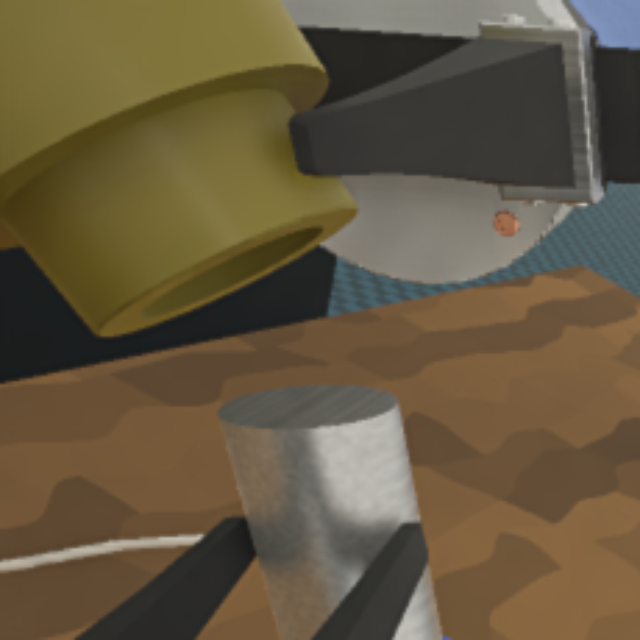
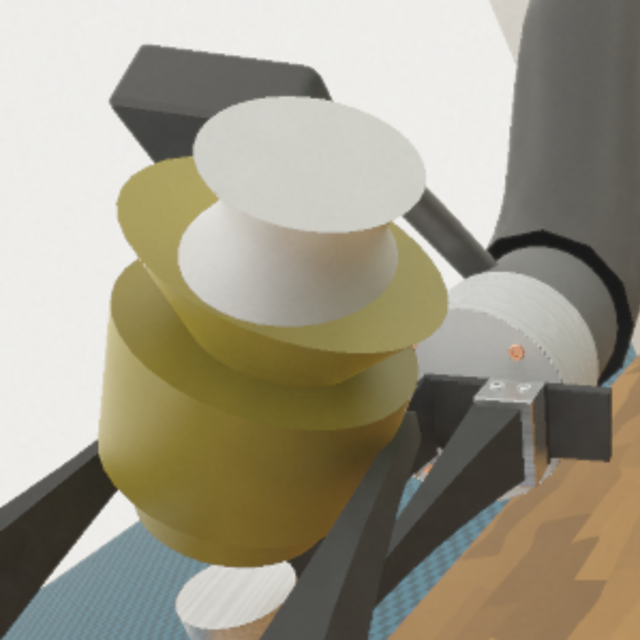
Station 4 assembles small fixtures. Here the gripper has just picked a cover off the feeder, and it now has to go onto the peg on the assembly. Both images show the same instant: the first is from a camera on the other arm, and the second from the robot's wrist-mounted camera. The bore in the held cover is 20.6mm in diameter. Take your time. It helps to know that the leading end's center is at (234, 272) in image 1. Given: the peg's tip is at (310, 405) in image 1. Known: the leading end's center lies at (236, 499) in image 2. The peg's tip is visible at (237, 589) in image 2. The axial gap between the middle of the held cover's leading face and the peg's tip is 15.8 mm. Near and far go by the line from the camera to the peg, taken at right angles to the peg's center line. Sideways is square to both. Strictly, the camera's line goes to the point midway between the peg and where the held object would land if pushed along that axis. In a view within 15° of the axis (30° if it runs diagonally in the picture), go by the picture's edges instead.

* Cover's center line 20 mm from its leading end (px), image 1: (89, 75)
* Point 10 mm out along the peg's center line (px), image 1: (290, 318)
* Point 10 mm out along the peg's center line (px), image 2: (218, 546)
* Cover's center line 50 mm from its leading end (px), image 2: (298, 256)
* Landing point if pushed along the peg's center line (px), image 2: (263, 569)
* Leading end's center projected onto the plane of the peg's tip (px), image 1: (271, 418)
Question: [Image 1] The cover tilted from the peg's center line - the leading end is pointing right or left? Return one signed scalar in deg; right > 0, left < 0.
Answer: 23.9
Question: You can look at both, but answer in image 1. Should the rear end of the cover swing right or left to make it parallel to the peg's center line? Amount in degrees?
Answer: Right, 23.9°
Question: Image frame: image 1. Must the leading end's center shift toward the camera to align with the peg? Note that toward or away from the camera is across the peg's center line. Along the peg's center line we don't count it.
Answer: No
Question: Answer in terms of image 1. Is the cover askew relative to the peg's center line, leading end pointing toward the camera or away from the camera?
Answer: Toward
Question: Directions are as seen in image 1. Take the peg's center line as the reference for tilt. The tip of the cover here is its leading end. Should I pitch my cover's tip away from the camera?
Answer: Yes.
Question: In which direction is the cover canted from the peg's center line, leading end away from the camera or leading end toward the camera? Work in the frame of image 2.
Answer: Away
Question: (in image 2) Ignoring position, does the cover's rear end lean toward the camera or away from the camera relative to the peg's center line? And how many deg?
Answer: Toward, 20.8°
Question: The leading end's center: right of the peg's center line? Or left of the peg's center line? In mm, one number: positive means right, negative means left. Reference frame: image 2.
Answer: 5.1
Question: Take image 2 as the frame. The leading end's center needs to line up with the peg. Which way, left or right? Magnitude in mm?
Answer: Left, 5.1 mm
